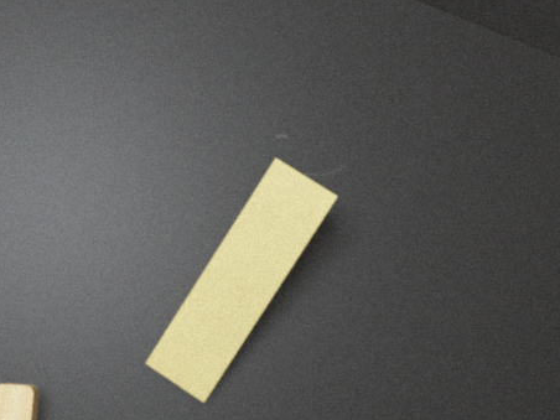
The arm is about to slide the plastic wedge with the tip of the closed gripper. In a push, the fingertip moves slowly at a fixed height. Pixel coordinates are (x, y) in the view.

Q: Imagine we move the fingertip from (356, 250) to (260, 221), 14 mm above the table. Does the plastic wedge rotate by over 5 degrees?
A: Yes
